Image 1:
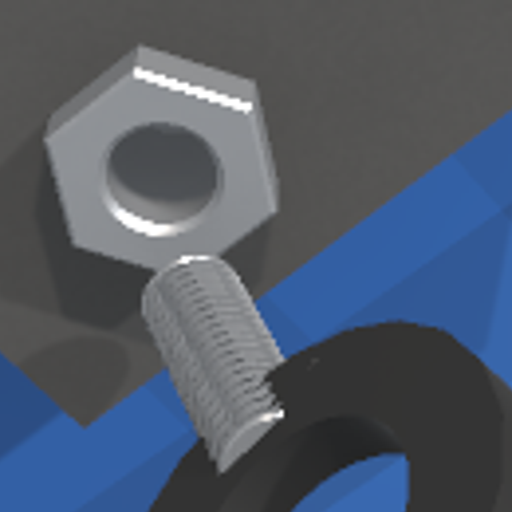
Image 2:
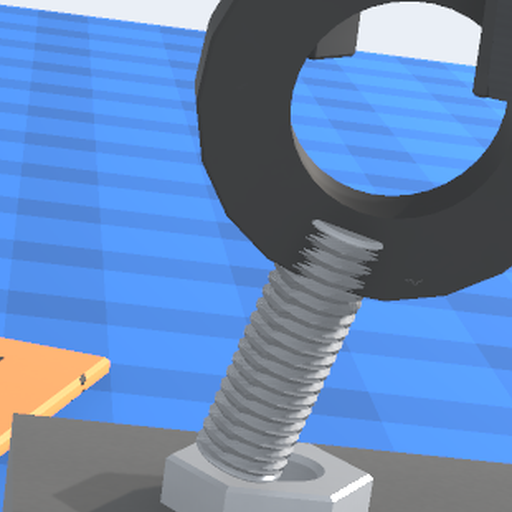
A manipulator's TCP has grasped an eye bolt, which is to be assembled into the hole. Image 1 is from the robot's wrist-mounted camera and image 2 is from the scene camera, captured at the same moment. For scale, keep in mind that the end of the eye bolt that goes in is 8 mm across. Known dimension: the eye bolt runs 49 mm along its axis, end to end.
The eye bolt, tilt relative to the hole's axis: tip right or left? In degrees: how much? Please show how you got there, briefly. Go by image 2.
Tip at [237, 458]
30 mm back along its center line: [383, 139]
If it were straight, that would be at [287, 98]
The difference has a component of 100.1 px right
At about 12.75 px/mm, that's 100.1 / 12.75 = 7.9 mm
Its rear end leans asin(7.9 / 30) = 15° that way, so its tip points left
Answer: 15 deg left
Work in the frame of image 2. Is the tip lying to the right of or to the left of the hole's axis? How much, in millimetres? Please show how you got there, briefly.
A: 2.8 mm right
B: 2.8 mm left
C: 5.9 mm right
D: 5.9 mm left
Tip at [237, 458], hole at [270, 464]
Gap along the axis ≈ 2.7 mm
Pushed straight in, it lands at [233, 488]
Its miss has a component of 33.4 px left
Scale that way ≈ 11.73 px/mm
Offset = 33.4 / 11.73 = 2.8 mm
Answer: B
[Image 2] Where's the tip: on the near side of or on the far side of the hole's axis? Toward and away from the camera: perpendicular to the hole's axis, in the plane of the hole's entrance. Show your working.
Image 2: tip at [237, 458], hole at [270, 464]
Image 1: tip at [191, 298], hole at [161, 179]
Let g be the gap along the axis, d the offset away from image 2's camera, and s the offset to the right in image 2
s ≈ -2.8 mm
In image 2 it looks 0.1 mm out along the axis: 0.96 g + 0.29 d = 0.1
In image 1 it looks 8.5 mm out along the axis: 0.47 g - 0.65 d - 0.59 s = 8.5
Solving: g = 2.7 mm, d = -8.6 mm
Answer: near side
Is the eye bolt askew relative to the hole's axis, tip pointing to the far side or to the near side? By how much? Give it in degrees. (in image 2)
9 deg to the far side
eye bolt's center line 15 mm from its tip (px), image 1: [244, 402]
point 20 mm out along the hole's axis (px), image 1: [139, 319]
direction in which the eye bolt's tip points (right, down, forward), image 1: [-0.32, -0.38, 0.87]
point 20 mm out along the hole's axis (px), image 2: [303, 239]
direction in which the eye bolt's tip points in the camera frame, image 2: [-0.38, 0.82, 0.43]
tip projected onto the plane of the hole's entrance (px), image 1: [193, 280]
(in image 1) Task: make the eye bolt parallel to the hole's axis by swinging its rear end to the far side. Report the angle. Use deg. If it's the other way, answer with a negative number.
3
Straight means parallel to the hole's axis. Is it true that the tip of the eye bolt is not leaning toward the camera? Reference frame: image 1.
Yes
